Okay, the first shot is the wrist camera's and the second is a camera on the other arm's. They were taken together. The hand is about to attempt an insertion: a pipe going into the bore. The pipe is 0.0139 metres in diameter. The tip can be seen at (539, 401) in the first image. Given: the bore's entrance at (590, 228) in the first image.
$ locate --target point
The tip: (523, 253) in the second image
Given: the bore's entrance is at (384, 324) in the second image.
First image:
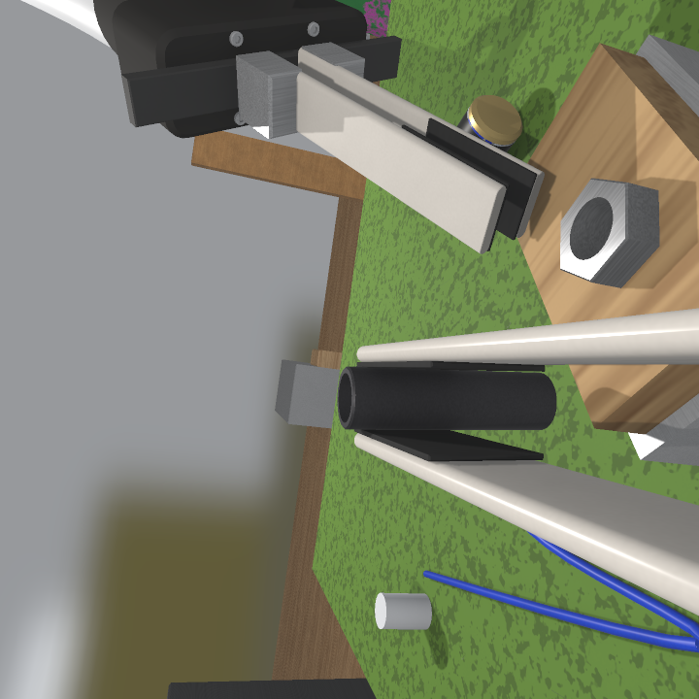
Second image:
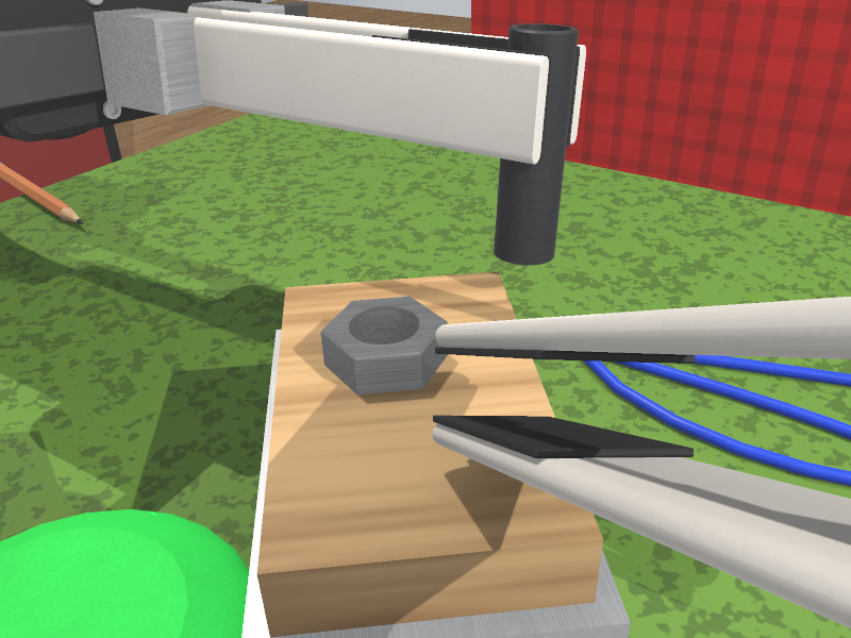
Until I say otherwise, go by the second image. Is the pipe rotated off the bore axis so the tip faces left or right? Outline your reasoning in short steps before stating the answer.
Tip at (523, 253)
30 mm back along its center line: (535, 121)
If it were straight, that would be at (529, 124)
The difference has a component of 7.1 px right
At about 4.78 px/mm, that's 7.1 / 4.78 = 1.5 mm
Its rear end leans asin(1.5 / 30) = 3° that way, so its tip points left
=> left
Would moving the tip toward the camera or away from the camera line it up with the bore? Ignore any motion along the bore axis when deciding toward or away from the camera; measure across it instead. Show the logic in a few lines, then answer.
The second image: tip at (523, 253), bore at (384, 324)
The first image: tip at (539, 401), bore at (590, 228)
Let g be the gap along the axis, d the offset away from the second image's camera, and s the offset to the right in the second image
s ≈ 29.9 mm
In the second image it looks 14.2 mm out along the axis: 0.85 g + 0.53 d - 0.06 s = 14.2
In the first image it looks -1.6 mm out along the axis: 0.81 g - 0.45 d + 0.37 s = -1.6
Solving: g = 0.6 mm, d = 29.2 mm
=> toward
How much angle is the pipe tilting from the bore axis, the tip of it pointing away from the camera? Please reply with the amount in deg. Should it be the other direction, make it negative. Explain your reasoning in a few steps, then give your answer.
Tip at (523, 253)
30 mm back along its center line: (535, 121)
If it were straight, that would be at (529, 124)
The difference has a component of 3.7 px away from the camera
At about 1.53 px/mm, that's 3.7 / 1.53 = 2.4 mm
Its rear end leans asin(2.4 / 30) = 5° that way, so its tip points toward the camera
=> -5
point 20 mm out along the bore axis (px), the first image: (513, 211)
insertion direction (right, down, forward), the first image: [0.95, 0.13, 0.27]
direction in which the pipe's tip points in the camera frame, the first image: [0.96, 0.04, 0.27]
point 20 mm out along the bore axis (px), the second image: (378, 233)
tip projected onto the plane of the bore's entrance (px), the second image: (523, 256)
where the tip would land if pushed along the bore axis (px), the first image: (541, 401)
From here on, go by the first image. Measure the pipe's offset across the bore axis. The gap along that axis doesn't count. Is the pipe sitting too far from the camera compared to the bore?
Yes
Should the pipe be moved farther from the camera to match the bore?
No
